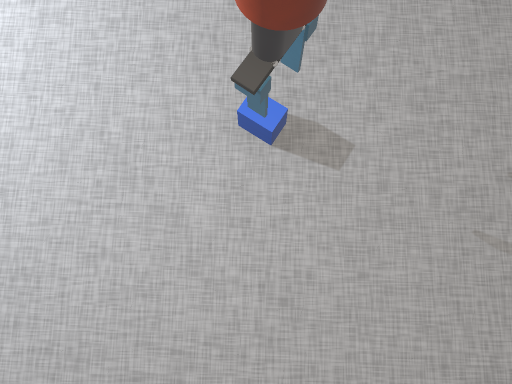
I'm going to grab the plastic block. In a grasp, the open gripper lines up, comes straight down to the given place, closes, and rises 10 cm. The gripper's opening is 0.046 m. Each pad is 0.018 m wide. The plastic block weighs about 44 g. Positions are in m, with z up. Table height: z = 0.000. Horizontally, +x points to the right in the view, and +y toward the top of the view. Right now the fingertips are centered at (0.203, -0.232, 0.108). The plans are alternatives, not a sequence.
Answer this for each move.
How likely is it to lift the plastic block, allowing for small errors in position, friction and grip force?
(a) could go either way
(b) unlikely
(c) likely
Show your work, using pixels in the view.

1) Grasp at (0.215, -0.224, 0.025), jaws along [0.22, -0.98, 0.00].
Open fingertips: (278, 94) and (288, 136)
Their height above the table: 0.025 m
Way in: clear.
The fingers overlap it by 0.017 m from their tips.
They meet a corner or a slope.
That's too steep for friction to hold.
Answer: b

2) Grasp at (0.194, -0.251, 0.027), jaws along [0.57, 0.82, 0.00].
Open fingertips: (250, 158) and (276, 122)
Their height above the table: 0.027 m
Way in: a finger hits the plastic block at (281, 118).
Answer: b

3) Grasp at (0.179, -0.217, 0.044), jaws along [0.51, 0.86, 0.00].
Open fingertips: (235, 119) and (259, 81)
Their height above the table: 0.044 m
Way in: clear.
Between the pads: nothing. They close 0.003 m short of it.
Answer: b
